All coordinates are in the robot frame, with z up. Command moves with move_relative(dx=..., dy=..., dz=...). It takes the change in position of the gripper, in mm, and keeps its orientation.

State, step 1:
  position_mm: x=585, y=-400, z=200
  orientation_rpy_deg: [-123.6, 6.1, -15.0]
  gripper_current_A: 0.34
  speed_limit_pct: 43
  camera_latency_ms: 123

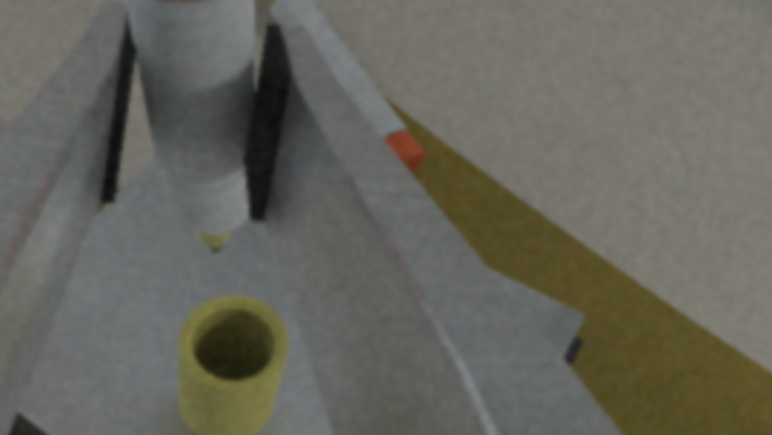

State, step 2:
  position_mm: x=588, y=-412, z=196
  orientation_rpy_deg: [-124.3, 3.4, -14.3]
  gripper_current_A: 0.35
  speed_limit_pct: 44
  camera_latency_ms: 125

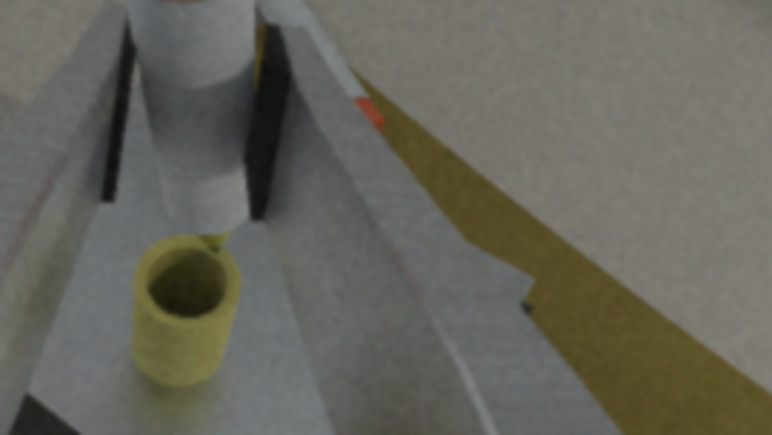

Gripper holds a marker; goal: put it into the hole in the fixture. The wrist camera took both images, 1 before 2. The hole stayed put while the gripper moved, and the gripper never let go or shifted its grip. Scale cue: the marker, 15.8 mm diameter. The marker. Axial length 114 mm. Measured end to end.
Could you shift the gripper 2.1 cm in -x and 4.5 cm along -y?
move_relative(dx=-21, dy=-45, dz=0)
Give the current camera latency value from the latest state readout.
125 ms
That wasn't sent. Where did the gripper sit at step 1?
x=585, y=-400, z=200
